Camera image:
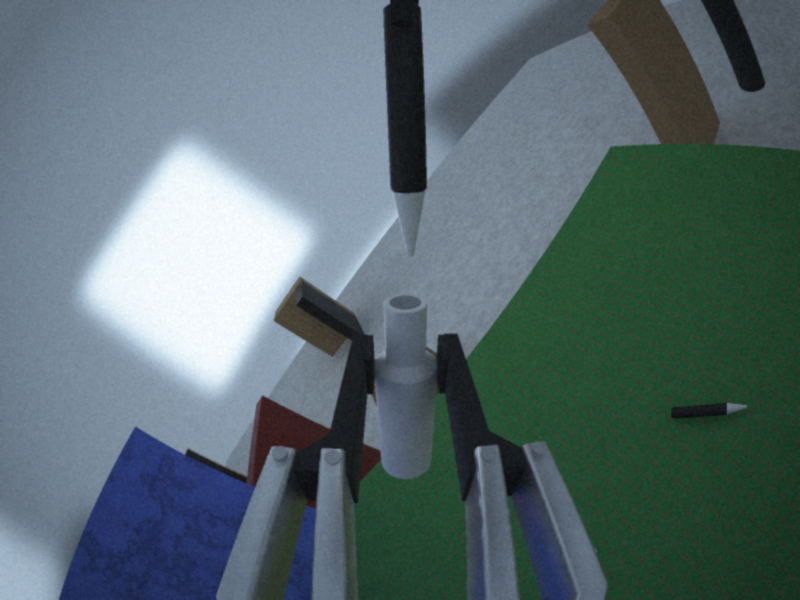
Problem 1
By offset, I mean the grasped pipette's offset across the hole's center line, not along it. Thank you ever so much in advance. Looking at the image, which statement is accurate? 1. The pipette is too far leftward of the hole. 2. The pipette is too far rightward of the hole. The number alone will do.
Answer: 2
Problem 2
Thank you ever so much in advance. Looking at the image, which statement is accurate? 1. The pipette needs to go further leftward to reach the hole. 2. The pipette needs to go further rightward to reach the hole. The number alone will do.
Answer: 1
